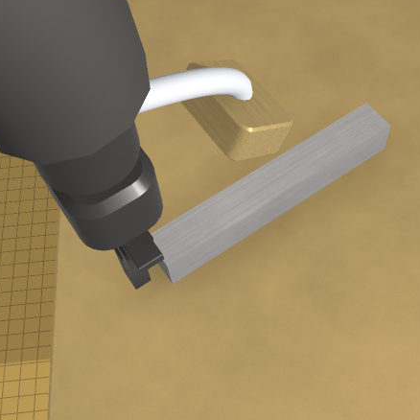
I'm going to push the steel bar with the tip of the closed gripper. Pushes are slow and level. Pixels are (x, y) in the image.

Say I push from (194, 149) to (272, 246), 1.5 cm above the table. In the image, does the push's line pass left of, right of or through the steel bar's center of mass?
Left of it

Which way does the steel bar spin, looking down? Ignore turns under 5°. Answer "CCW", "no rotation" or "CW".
CCW
